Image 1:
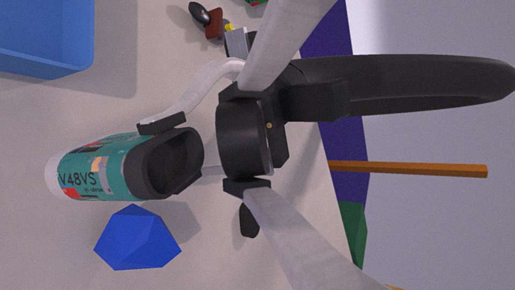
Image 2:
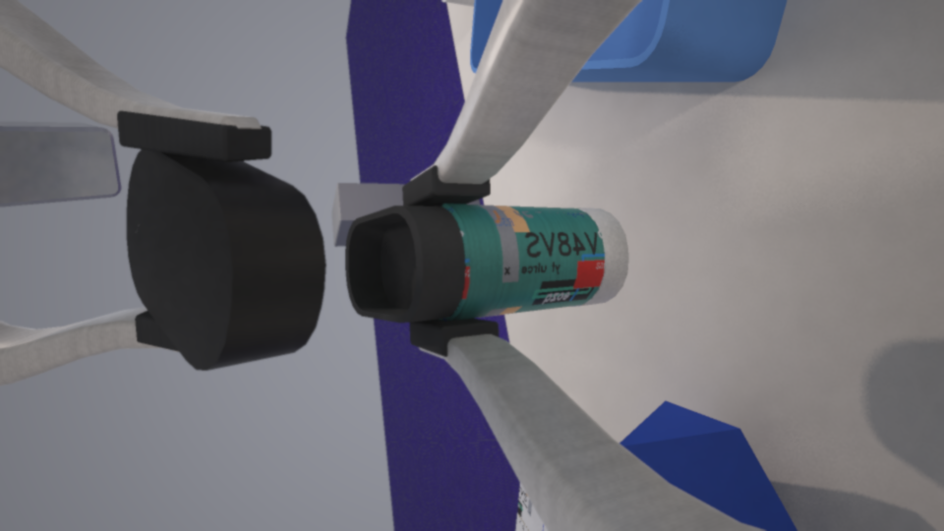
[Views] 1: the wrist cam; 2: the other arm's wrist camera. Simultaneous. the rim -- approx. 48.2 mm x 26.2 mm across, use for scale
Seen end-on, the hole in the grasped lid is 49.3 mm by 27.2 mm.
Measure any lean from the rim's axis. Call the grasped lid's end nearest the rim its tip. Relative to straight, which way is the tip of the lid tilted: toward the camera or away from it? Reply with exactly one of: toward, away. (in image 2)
away

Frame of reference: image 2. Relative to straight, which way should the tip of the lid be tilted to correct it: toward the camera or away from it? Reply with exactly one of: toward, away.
toward

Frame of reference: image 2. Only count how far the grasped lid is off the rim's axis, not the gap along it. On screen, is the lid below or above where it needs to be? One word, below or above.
above

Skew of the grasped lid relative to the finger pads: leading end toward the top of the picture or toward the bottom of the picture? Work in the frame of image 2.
down

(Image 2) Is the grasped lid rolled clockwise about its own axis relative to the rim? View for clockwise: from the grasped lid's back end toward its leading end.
yes

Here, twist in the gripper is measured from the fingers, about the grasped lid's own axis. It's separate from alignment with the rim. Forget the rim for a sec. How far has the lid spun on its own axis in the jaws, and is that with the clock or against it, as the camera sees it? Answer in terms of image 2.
4 degrees with the clock

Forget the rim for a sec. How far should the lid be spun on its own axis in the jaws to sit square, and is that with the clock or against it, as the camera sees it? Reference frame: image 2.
4 degrees against the clock

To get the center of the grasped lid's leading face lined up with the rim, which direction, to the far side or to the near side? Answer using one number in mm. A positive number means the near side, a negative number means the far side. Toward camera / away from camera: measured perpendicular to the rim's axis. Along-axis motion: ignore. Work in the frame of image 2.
-4.6

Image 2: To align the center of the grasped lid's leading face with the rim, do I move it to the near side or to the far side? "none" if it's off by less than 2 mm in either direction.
far side
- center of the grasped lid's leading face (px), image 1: (231, 143)
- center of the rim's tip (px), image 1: (178, 159)
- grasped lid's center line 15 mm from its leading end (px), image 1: (263, 138)
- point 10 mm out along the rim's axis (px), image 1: (195, 158)
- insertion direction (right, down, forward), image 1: [-0.93, 0.07, 0.37]
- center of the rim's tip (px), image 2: (377, 265)
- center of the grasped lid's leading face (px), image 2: (253, 247)
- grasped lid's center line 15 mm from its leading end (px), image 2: (169, 249)
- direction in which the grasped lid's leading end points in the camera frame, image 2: [0.66, -0.04, 0.75]
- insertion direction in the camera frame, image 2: [0.84, -0.04, 0.54]
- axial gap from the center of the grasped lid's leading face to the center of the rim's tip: 28.2 mm
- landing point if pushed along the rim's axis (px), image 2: (383, 245)
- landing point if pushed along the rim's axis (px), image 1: (181, 147)

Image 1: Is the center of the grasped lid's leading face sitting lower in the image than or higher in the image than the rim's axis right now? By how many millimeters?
higher, 6.0 mm

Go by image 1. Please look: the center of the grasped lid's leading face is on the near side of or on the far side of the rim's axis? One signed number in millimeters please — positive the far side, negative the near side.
+2.9

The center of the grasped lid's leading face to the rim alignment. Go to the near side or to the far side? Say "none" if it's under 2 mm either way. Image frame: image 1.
near side
